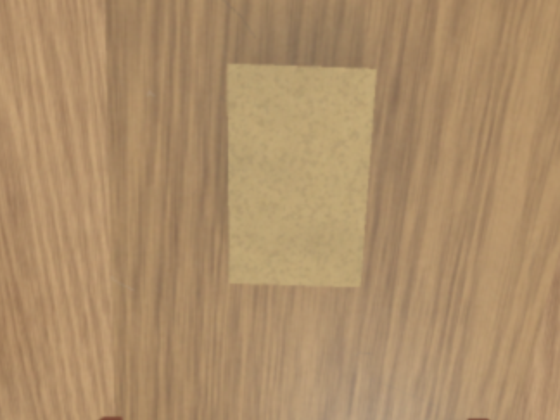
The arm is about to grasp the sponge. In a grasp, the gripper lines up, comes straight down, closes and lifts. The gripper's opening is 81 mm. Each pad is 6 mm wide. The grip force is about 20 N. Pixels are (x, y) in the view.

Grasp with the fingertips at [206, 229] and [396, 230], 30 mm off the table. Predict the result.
The fingers miss it, and close on air.
